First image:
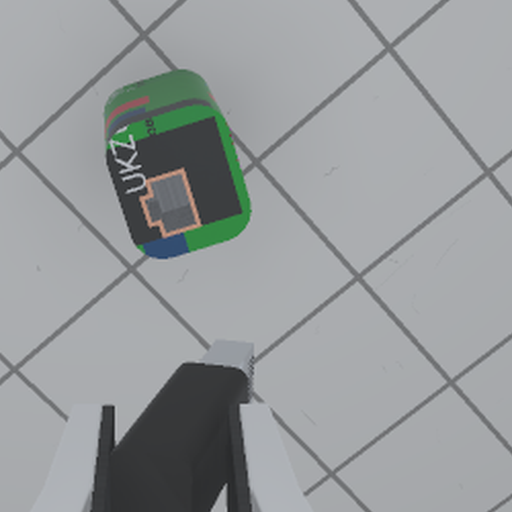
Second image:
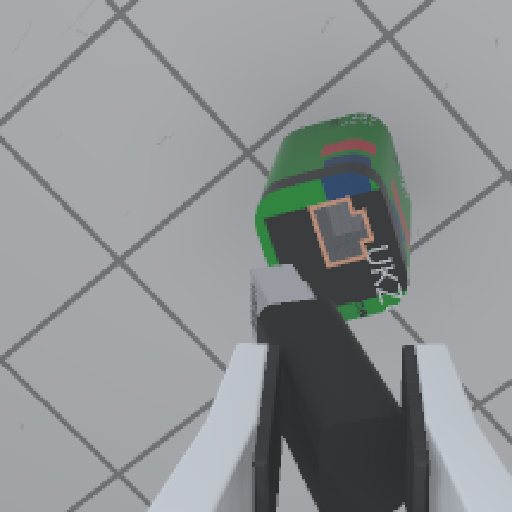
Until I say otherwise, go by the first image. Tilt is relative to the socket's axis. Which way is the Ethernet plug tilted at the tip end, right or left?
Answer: Right
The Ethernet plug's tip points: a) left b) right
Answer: b
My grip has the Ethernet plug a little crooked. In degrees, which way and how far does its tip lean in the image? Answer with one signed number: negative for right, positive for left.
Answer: -19.2°
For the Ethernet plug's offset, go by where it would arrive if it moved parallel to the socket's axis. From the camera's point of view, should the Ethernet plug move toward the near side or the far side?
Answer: Toward the near side.
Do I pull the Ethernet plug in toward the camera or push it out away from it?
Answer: Pull it in toward the camera, 13 mm.
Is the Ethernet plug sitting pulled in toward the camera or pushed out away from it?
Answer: Pushed out away from the camera, 13 mm.
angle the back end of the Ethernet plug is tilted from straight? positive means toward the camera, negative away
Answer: +8.4°
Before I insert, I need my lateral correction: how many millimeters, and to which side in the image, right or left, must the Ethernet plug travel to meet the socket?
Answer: 3 mm, left
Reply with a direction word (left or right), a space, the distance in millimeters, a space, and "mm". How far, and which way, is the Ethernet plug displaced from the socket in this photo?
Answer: right 3 mm
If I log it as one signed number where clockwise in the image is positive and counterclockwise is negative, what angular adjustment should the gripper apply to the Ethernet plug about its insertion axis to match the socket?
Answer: -16.6°
